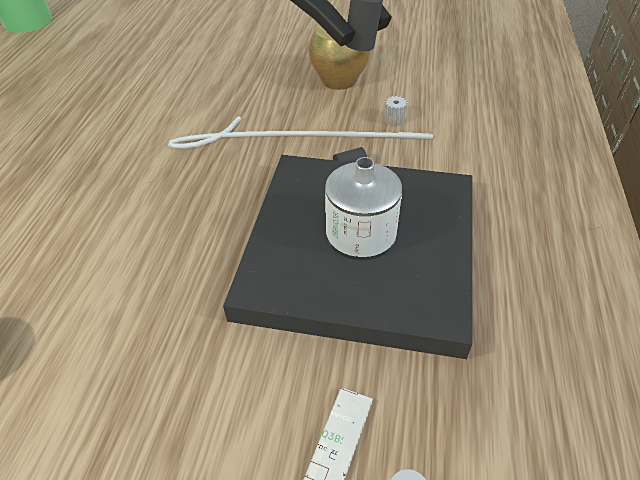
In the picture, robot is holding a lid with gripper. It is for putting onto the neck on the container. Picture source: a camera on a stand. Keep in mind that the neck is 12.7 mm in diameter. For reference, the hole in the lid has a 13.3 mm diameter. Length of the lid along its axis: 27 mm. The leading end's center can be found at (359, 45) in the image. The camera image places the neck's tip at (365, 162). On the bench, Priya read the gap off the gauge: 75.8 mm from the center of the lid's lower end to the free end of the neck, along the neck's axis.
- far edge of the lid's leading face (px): (359, 39)
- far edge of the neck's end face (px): (365, 156)
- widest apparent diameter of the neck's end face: 19 px
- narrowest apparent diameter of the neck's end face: 12 px
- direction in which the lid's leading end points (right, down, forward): [-0.12, 0.75, 0.65]
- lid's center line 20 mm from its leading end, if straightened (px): (360, 11)
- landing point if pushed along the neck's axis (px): (355, 149)

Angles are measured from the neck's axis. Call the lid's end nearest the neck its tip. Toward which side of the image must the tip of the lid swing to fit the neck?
Right

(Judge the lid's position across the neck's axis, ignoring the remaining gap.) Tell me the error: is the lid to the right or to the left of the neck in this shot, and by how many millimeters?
To the left, 7 millimeters

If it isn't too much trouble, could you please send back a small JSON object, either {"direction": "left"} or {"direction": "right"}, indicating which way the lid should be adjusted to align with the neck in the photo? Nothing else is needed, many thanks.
{"direction": "right"}

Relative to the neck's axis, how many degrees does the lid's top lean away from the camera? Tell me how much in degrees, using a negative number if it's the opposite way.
7

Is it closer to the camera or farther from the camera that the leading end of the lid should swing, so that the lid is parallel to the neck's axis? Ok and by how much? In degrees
farther, 7°

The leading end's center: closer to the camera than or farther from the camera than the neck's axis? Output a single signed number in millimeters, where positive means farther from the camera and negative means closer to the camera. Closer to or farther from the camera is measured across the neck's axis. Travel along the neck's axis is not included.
14

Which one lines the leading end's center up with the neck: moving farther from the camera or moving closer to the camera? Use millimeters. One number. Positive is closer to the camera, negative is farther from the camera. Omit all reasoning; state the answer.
14
